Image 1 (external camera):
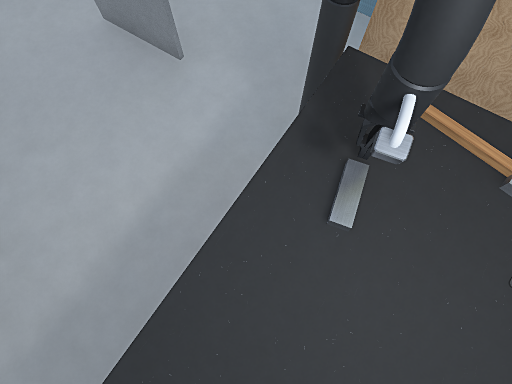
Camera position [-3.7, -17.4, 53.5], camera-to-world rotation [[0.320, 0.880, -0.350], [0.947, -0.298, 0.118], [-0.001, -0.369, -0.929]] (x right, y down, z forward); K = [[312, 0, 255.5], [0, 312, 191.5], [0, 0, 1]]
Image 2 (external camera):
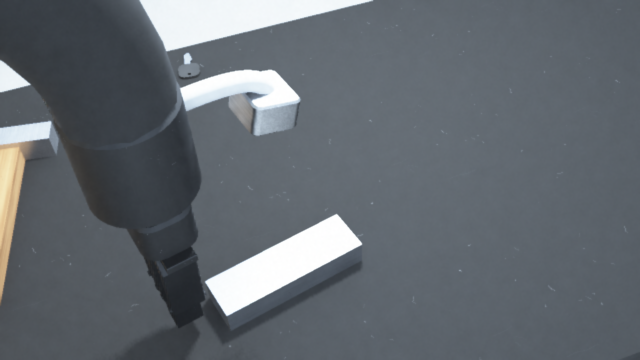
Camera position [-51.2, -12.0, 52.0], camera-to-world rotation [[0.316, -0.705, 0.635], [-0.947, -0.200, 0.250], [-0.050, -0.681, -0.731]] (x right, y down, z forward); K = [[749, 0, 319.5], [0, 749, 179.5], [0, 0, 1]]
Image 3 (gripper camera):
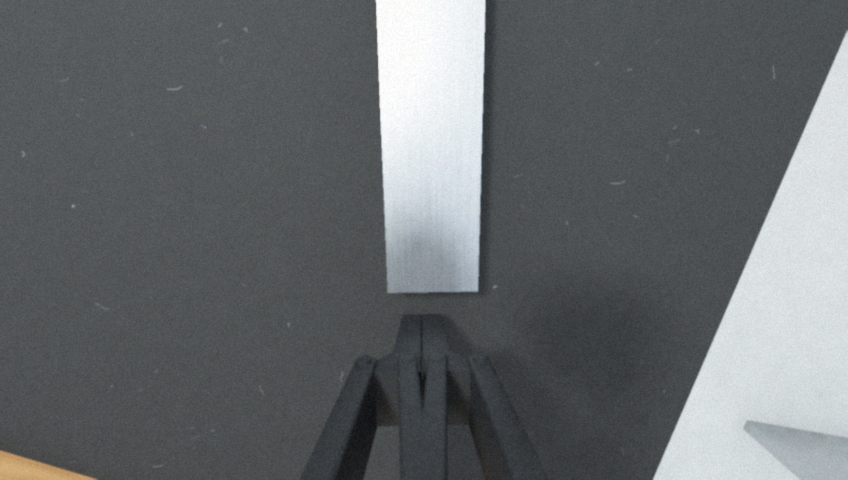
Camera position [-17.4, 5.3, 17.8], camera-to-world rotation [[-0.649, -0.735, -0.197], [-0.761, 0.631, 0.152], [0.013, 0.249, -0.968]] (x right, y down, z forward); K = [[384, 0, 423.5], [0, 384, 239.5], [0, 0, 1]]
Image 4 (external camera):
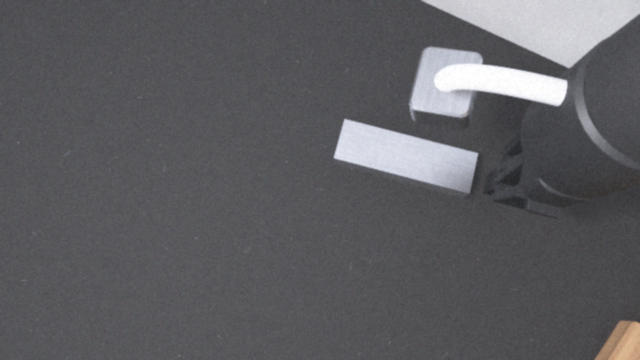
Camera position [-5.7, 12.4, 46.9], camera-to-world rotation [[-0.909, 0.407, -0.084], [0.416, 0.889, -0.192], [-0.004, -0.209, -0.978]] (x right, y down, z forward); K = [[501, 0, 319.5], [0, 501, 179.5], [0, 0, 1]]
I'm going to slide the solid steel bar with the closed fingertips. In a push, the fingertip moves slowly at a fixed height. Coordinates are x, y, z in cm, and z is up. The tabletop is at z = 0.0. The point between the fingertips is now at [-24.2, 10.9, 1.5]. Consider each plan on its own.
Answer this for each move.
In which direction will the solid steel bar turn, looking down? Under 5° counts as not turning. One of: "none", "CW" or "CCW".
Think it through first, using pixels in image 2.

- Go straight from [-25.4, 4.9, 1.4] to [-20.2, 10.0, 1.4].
Center of mass: [285, 270]
Path: [250, 347] to [217, 278]
Looking along the push, its line passes 5.4 cm left of the center of mass.
Pushing on the left turns it clockwise.
Answer: CW

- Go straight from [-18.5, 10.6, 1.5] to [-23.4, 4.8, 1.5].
Center of mass: [285, 270]
Path: [218, 260] to [261, 324]
Looking along the push, its line passes 4.3 cm right of the center of mass.
Pushing on the right turns it counterclockwise.
Answer: CCW

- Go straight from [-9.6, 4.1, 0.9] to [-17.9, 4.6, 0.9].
Center of mass: [285, 270]
Path: [324, 203] to [287, 274]
Looking along the push, its line passes 0.3 cm left of the center of mass.
The fingertip meets that side 54° from head-on, so it slides along it, and the force ends up left of the center of mass.
That turns it clockwise.
Answer: CW

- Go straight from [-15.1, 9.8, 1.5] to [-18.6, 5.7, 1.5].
Center of mass: [285, 270]
Path: [242, 232] to [272, 274]
Looking along the push, its line passes 1.2 cm right of the center of mass.
Pushing on the right turns it counterclockwise.
Answer: CCW

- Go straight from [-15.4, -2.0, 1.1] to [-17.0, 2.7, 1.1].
Center of mass: [285, 270]
Path: [372, 268] to [312, 270]
Looking along the push, its line passes 0.1 cm left of the center of mass.
The fingertip meets that side 59° from head-on, so it slides along it, and the force ends up right of the center of mass.
That turns it counterclockwise.
Answer: CCW
